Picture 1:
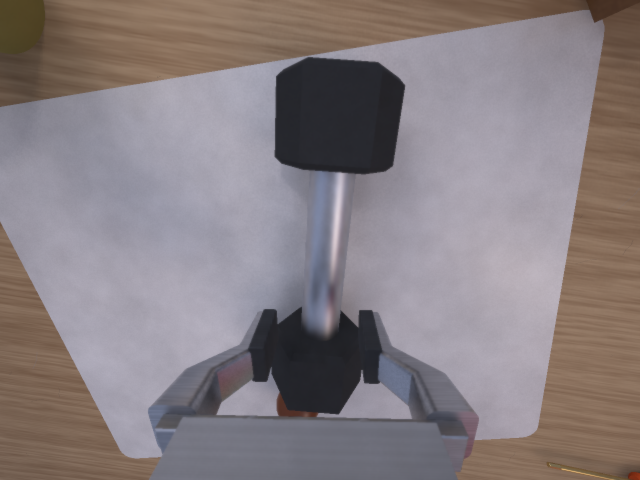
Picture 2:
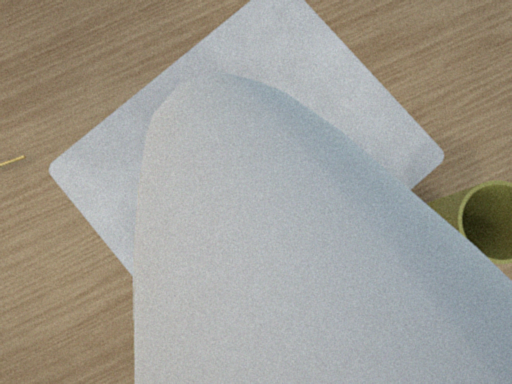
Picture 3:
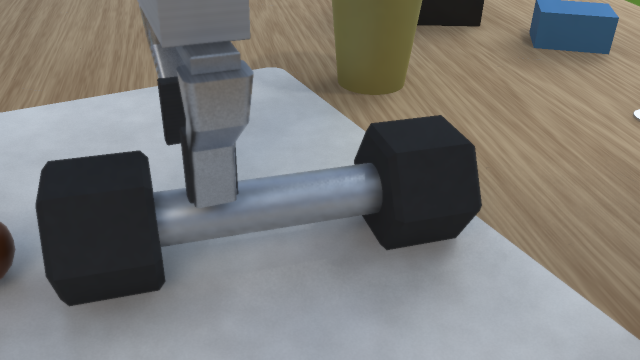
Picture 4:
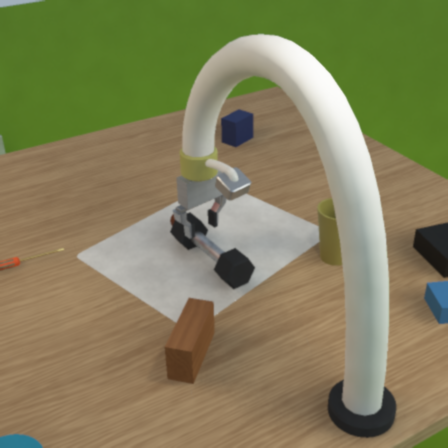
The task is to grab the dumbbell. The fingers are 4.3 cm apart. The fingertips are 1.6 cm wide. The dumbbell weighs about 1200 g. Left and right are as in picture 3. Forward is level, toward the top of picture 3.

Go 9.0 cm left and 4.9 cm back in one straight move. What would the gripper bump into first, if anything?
The dumbbell
